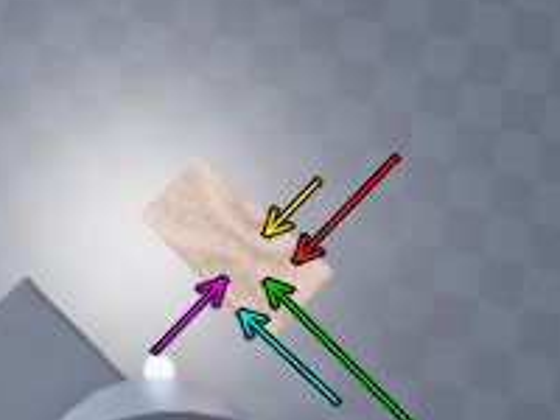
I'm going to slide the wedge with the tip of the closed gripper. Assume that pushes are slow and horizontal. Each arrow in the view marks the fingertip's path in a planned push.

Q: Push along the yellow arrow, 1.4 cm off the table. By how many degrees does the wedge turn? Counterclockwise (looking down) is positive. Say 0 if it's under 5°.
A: 0
